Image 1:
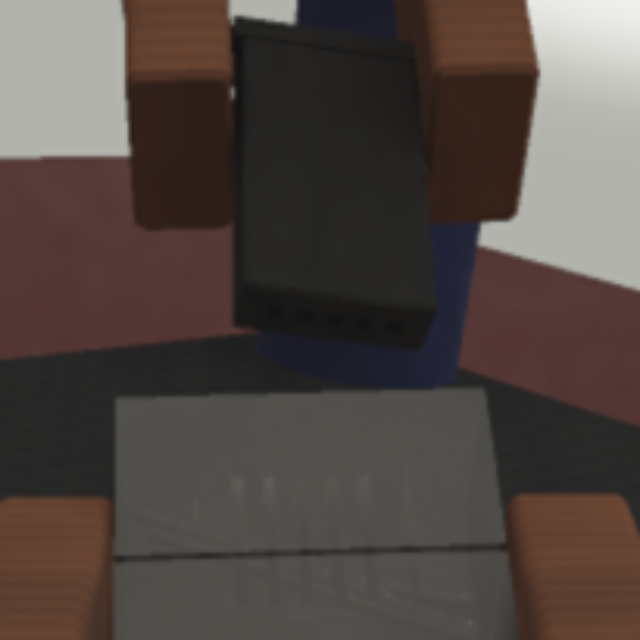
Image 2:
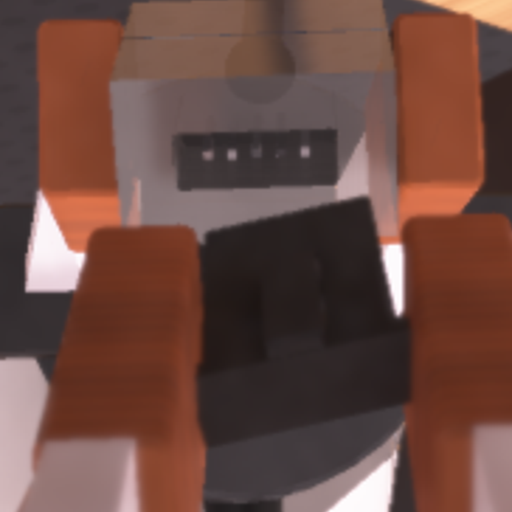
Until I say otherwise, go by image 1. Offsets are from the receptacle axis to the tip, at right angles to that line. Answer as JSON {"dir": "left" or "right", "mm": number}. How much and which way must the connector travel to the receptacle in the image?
{"dir": "left", "mm": 3}
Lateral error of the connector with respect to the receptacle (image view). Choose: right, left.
Right
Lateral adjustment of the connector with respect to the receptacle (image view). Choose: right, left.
Left
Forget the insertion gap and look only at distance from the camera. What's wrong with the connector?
Too close to the camera.
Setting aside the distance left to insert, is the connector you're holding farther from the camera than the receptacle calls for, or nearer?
Nearer
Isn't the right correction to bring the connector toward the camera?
No
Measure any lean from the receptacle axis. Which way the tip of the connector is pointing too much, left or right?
It points too much to the left.
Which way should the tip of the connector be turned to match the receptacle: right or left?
Right
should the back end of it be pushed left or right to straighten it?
left
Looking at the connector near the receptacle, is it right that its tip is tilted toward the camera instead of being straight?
Yes
